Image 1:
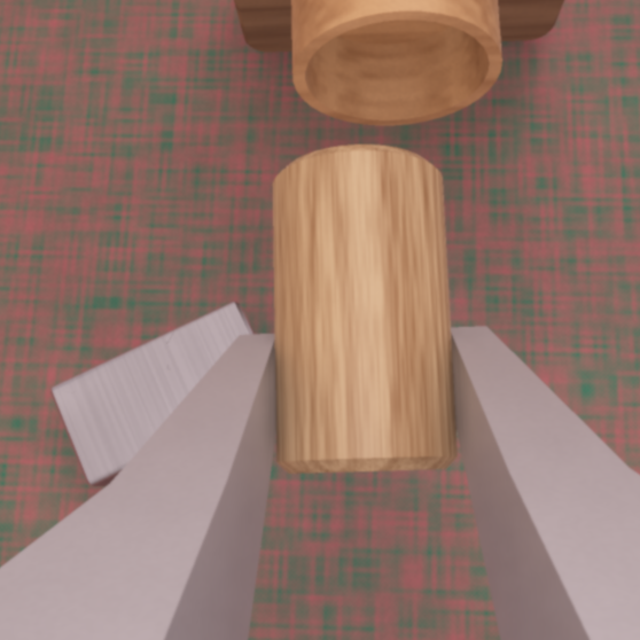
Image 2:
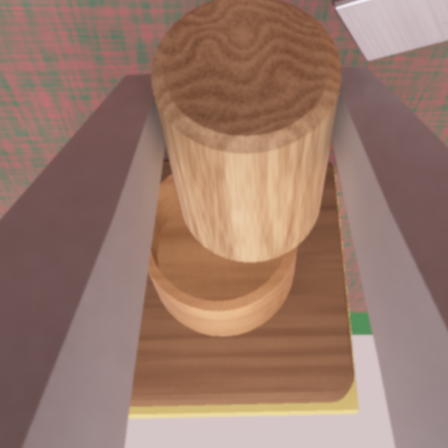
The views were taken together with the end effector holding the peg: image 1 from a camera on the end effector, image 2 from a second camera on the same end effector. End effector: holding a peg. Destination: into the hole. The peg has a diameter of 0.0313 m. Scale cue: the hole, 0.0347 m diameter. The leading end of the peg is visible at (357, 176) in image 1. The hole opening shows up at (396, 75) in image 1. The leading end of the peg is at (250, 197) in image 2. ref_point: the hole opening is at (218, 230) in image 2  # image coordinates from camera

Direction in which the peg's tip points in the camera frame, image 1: [-0.03, -0.98, 0.17]
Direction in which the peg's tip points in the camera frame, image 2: [0.04, 0.54, 0.84]
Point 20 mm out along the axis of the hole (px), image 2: (214, 199)
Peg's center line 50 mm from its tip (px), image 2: (246, 75)

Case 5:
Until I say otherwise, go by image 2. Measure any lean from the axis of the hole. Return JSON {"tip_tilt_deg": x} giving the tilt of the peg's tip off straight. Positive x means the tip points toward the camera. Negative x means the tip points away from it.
{"tip_tilt_deg": 2}

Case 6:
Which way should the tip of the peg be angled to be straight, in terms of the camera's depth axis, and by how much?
Away from the camera, 2°
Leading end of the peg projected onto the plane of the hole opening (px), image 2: (251, 227)
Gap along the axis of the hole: 19.7 mm
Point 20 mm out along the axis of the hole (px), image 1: (400, 174)
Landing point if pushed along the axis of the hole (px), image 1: (353, 79)
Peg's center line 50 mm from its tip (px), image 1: (366, 448)
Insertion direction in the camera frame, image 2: [0.04, 0.52, 0.86]

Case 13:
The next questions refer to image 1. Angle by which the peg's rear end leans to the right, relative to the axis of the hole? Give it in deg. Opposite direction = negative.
0
